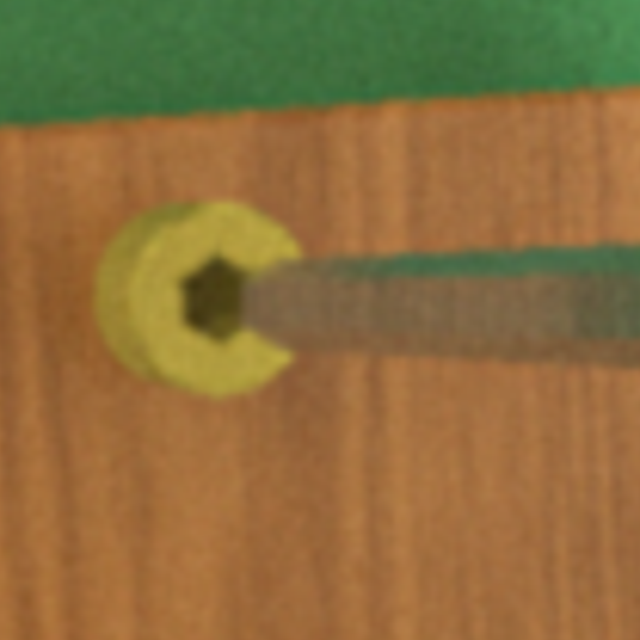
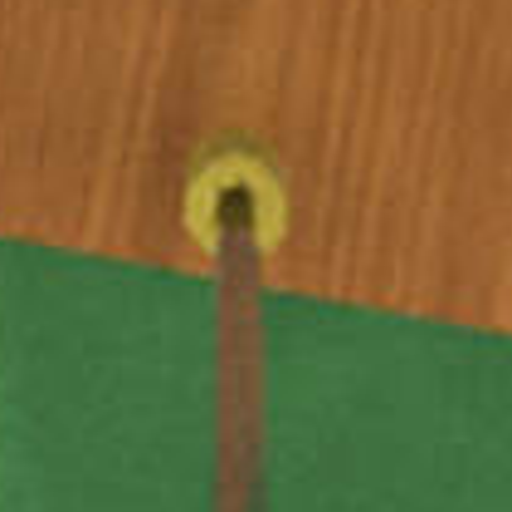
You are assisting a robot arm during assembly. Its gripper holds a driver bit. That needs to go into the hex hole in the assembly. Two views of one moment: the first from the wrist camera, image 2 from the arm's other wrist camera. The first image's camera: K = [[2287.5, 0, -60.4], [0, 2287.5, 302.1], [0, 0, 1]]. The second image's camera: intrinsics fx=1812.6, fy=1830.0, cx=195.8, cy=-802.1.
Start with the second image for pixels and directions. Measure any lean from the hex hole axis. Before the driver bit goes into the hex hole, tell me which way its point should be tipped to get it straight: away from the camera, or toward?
Away
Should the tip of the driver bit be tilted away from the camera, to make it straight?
Yes
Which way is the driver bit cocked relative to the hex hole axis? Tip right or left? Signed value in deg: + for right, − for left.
0.6
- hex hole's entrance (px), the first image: [224, 300]
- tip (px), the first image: [277, 304]
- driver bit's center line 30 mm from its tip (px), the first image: [543, 305]
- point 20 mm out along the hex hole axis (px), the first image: [367, 318]
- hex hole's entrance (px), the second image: [235, 211]
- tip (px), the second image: [236, 248]
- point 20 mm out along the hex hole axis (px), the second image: [238, 306]
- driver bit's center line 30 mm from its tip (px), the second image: [237, 430]
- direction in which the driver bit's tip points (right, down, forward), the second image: [0.02, 0.02, 1.00]
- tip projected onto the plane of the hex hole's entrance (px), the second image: [235, 212]
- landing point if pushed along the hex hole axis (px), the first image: [224, 298]
